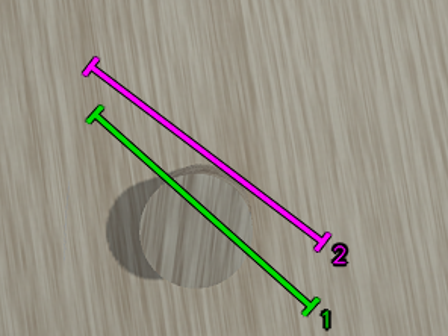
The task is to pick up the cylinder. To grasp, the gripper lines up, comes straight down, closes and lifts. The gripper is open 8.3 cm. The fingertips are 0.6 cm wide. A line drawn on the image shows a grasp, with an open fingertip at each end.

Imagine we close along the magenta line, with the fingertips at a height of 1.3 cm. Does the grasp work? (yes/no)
no
